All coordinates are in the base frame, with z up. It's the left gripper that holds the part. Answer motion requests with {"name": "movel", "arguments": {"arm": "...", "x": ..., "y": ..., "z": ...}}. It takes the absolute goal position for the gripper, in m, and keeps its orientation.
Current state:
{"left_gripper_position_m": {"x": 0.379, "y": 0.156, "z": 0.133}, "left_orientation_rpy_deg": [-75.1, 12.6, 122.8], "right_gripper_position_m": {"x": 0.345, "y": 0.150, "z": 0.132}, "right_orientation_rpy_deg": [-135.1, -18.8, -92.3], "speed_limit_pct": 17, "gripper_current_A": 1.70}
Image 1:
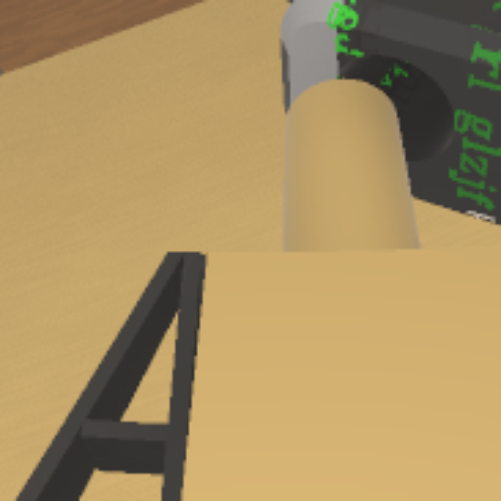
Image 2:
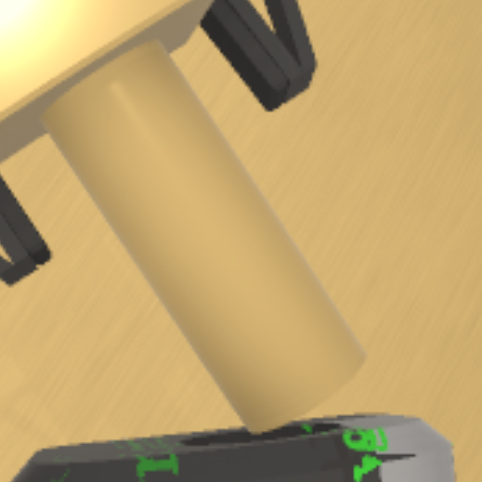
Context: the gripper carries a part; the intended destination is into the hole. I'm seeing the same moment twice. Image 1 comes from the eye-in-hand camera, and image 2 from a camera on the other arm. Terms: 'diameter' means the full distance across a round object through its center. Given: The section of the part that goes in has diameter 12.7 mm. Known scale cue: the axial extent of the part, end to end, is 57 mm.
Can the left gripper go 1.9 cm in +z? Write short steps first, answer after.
Now at {"x": 0.379, "y": 0.156, "z": 0.133}
Move by {"x": 0.000, "y": 0.000, "z": 0.019}
x: 0.379 + 0.000 = 0.379
y: 0.156 + 0.000 = 0.156
z: 0.133 + 0.019 = 0.152
Answer: {"name": "movel", "arguments": {"arm": "left", "x": 0.379, "y": 0.156, "z": 0.152}}
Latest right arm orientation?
[-135.1, -18.8, -92.3]
